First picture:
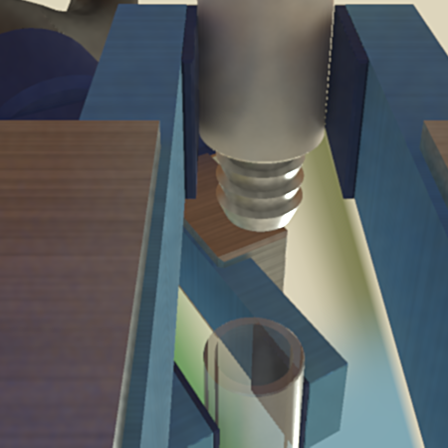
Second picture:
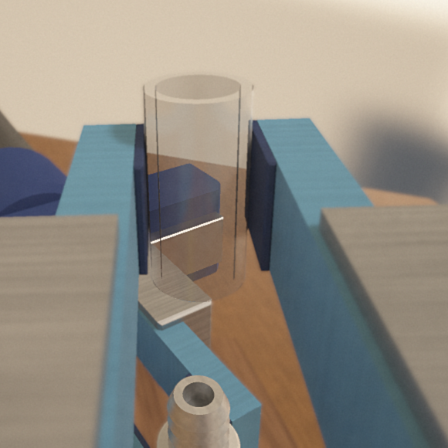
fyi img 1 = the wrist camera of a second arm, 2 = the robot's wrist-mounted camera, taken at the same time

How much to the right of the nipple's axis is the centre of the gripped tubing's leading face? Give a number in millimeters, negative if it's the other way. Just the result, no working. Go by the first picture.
0
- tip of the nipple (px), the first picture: [258, 210]
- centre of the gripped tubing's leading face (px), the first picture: [253, 353]
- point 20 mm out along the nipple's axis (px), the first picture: [255, 304]
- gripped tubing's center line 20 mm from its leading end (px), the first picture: [251, 428]
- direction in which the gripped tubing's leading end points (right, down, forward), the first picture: [0.00, -0.89, -0.45]
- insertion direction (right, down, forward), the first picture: [0.00, -0.89, -0.45]
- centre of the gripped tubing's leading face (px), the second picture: [197, 272]
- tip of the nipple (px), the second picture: [198, 394]
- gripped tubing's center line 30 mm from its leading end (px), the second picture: [197, 126]
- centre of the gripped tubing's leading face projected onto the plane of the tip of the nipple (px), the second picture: [197, 394]
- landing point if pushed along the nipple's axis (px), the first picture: [258, 210]
